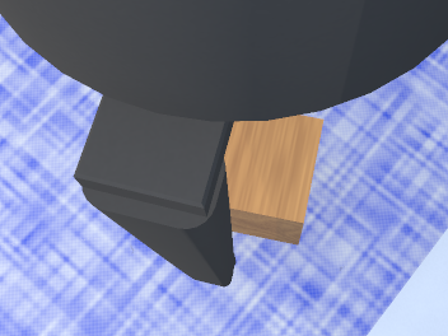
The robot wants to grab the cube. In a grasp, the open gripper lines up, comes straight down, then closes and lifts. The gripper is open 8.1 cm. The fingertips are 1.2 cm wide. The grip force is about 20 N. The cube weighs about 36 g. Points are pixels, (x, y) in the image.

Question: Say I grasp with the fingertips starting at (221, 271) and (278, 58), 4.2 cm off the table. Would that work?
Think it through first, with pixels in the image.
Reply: Way in: clear.
Between the pads: nothing. They close 0.2 cm short of it.
Answer: No.
